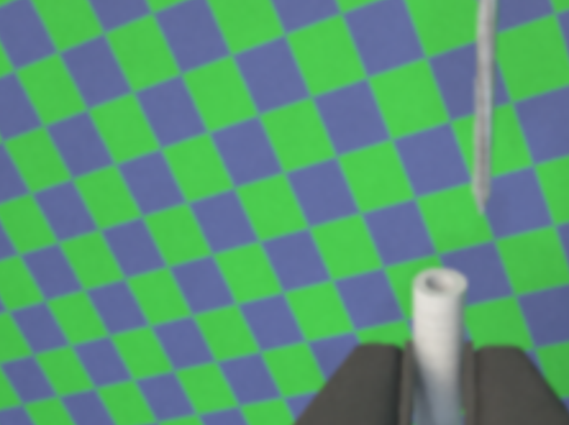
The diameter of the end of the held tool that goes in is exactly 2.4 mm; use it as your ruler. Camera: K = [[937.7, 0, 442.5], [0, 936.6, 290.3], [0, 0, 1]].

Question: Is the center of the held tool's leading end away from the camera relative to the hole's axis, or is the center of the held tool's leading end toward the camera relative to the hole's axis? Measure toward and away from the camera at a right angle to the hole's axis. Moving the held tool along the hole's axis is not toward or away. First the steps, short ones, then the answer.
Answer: Tip at (481, 214), hole at (440, 282)
Gap along the axis ≈ 5.6 mm
Pushed straight in, it lands at (479, 249)
Its miss has a component of 34.3 px away from the camera
Scale that way ≈ 4.03 px/mm
Offset = 34.3 / 4.03 = 8.5 mm
Final answer: away
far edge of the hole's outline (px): (440, 274)
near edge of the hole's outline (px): (439, 291)
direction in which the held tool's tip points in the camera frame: [-0.01, 0.83, 0.56]
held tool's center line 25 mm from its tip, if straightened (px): (489, 31)
